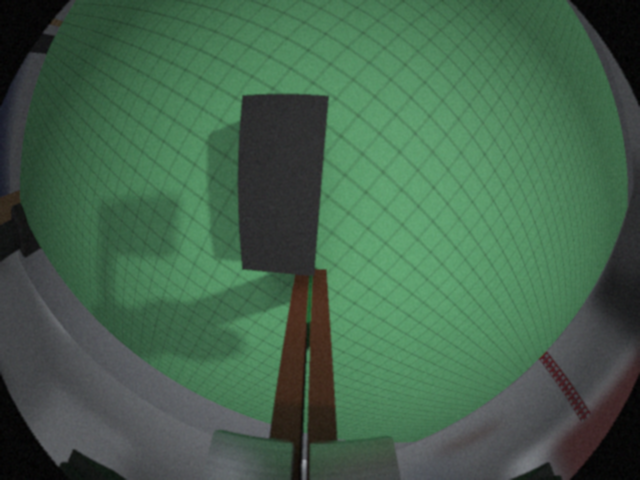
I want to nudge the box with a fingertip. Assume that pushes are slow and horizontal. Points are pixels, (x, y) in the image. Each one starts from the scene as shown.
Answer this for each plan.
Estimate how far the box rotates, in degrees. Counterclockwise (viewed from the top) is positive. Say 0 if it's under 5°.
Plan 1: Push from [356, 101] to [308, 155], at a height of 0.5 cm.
14
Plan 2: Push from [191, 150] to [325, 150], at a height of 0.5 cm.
-52
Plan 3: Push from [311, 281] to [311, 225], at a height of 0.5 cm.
7
